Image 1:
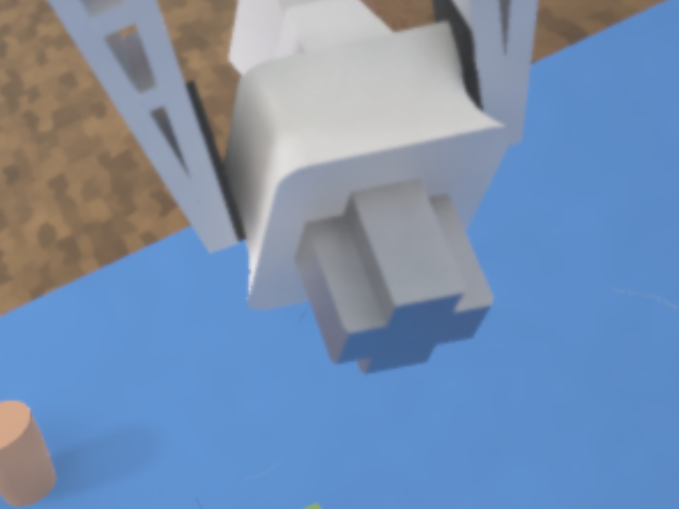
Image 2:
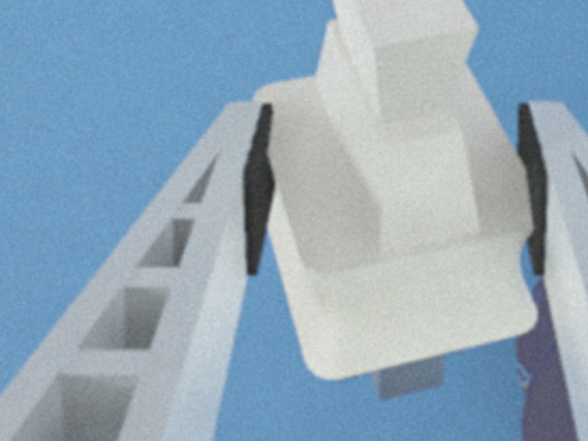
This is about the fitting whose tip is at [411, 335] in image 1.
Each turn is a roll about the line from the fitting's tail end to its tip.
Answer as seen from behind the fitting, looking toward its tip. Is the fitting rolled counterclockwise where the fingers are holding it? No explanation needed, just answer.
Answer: yes

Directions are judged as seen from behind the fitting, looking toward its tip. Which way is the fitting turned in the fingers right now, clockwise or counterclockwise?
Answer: counterclockwise

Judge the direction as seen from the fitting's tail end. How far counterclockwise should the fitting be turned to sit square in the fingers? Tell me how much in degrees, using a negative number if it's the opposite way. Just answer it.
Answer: -16
